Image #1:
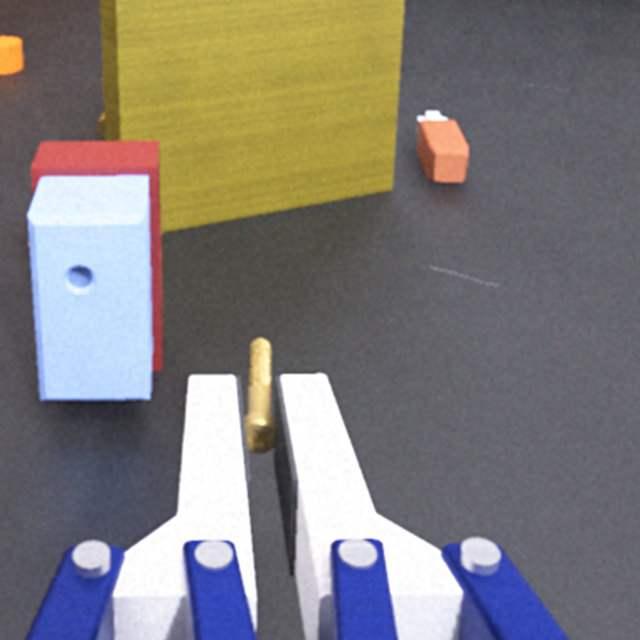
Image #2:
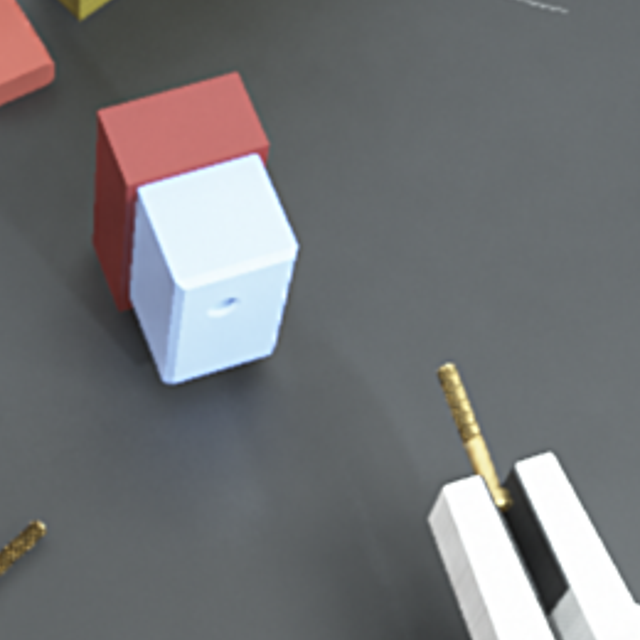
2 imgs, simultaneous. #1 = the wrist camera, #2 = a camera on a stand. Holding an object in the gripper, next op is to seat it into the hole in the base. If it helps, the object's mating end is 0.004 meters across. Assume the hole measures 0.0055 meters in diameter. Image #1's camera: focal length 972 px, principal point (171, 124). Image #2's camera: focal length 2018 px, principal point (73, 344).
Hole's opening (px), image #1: (79, 279)
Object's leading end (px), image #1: (260, 347)
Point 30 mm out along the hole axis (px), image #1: (64, 353)
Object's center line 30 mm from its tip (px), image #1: (258, 431)
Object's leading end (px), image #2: (445, 369)
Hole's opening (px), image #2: (224, 307)
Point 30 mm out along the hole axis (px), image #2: (276, 435)
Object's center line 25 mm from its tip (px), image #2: (486, 477)
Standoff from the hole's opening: 27 mm
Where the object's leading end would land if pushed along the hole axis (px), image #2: (395, 258)
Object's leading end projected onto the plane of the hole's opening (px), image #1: (250, 282)
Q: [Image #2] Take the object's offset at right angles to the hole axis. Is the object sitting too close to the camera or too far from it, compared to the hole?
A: Too far
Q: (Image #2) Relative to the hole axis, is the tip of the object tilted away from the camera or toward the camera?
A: Away
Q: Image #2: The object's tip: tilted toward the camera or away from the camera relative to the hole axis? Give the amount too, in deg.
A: Away, 6°
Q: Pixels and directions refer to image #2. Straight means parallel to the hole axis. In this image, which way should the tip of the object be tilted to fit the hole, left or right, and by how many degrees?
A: Left, 4 degrees
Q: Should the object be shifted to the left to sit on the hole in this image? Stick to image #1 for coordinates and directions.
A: Yes
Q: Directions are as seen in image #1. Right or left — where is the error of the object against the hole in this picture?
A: Right
